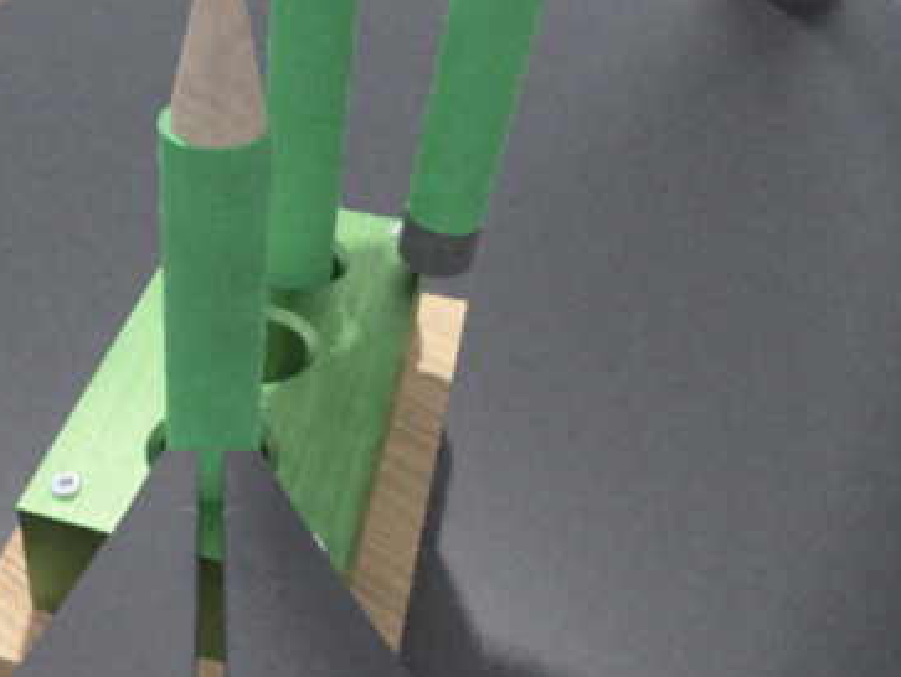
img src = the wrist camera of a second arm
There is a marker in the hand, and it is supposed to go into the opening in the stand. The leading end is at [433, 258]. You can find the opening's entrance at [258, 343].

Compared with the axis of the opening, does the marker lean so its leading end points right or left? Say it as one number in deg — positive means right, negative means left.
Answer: -3.6
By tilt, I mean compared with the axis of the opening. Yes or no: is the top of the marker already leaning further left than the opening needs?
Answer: no
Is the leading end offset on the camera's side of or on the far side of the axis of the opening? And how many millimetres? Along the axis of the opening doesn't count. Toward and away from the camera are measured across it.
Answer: Far side, 28.1 mm
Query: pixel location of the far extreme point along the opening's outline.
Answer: [265, 311]
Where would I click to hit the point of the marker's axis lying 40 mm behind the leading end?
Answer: [480, 67]
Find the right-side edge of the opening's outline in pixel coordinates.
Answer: [309, 349]
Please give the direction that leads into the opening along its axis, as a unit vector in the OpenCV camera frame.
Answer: [-0.01, 0.80, 0.60]
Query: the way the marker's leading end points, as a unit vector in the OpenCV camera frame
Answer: [-0.07, 0.80, 0.60]
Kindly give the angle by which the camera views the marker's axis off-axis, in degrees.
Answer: 55.8°
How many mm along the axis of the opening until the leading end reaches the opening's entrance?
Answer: 2.2 mm
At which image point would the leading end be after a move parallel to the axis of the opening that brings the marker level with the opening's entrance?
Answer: [432, 267]
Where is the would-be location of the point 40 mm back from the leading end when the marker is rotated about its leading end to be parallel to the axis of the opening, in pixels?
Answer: [465, 66]
